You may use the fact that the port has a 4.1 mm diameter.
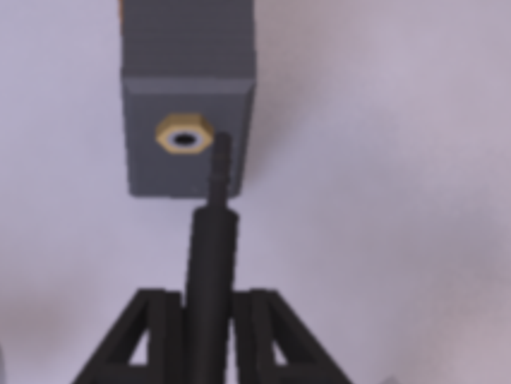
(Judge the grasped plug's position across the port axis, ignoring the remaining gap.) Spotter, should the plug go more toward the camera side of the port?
No
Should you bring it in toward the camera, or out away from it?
Out away from it
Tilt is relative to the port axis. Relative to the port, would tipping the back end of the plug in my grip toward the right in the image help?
Yes
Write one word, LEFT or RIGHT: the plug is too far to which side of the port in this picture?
RIGHT
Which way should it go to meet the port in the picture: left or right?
Left
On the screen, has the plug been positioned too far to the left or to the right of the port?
It has been positioned too far to the right.
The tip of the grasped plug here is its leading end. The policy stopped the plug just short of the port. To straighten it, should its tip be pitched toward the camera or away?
Its tip should be pitched away from the camera.
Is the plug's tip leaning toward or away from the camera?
It's leaning toward the camera.
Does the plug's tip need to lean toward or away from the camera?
It needs to lean away from the camera.
